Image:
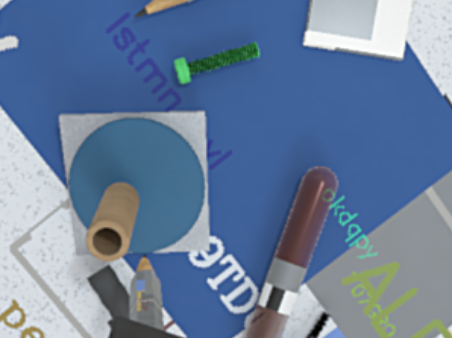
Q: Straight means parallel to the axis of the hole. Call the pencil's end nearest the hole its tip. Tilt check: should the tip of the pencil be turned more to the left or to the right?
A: right

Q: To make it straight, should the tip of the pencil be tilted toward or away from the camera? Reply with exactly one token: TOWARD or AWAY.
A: AWAY

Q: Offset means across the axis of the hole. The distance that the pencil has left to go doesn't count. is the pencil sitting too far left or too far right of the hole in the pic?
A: too far right
